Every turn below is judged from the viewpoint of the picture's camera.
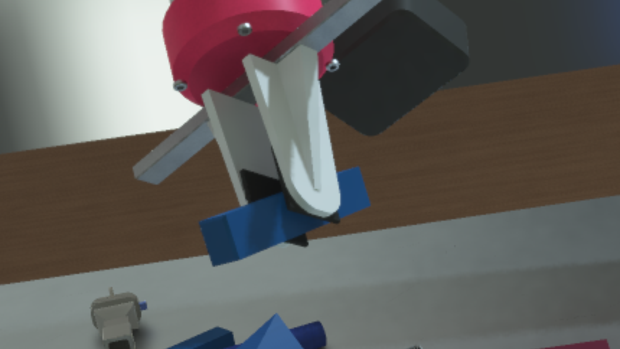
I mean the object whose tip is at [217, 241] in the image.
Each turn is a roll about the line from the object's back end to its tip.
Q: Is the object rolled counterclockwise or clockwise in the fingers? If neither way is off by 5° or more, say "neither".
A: clockwise
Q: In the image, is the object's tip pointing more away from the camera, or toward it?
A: toward
